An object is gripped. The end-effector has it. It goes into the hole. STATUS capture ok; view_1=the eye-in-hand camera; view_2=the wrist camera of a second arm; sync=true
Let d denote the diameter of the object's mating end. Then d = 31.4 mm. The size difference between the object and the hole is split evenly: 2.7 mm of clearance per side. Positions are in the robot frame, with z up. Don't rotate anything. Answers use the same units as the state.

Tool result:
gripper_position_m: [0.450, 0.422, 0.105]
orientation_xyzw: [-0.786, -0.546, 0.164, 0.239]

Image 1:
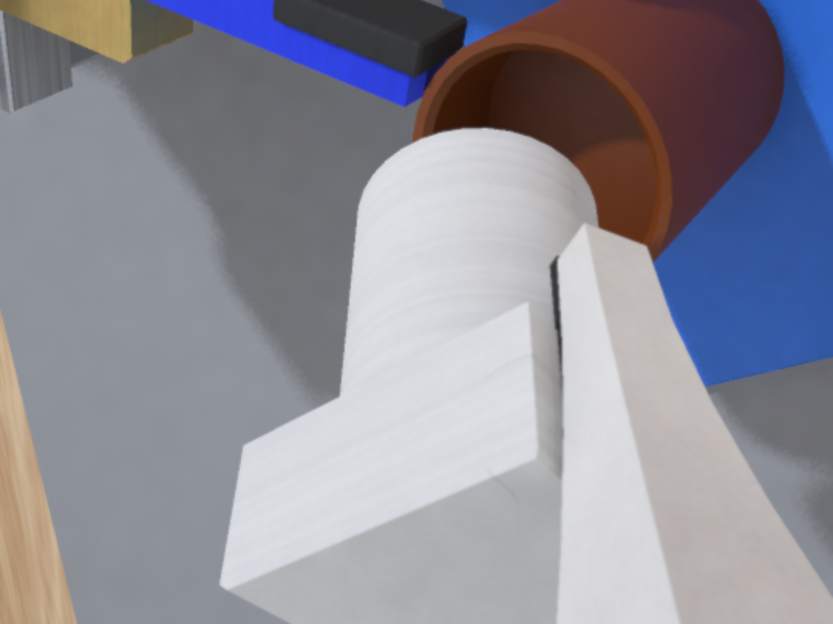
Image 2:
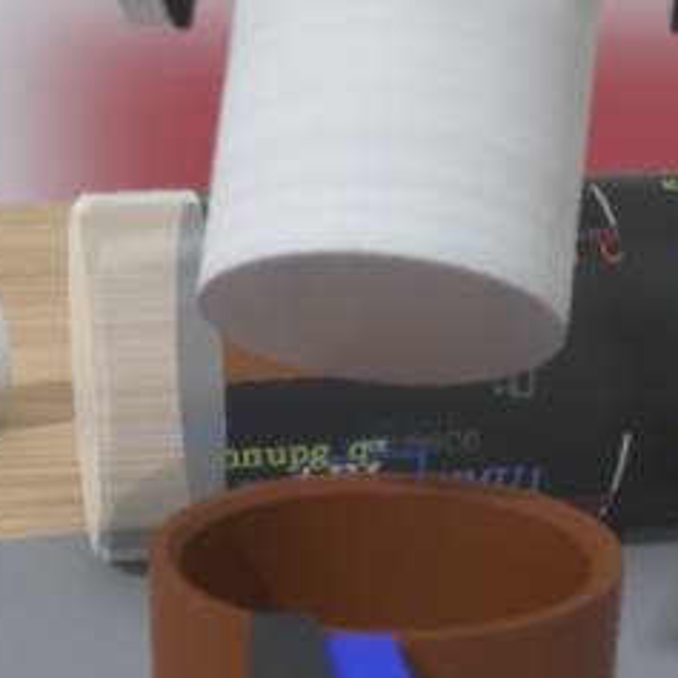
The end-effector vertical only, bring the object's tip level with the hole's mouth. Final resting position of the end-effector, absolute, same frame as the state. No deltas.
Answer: [0.450, 0.422, 0.085]
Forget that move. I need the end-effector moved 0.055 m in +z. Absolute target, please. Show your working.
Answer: Now at [0.450, 0.422, 0.105]
Move by [0.000, 0.000, 0.055]
x: 0.450 + 0.000 = 0.450
y: 0.422 + 0.000 = 0.422
z: 0.105 + 0.055 = 0.160
=> [0.450, 0.422, 0.160]
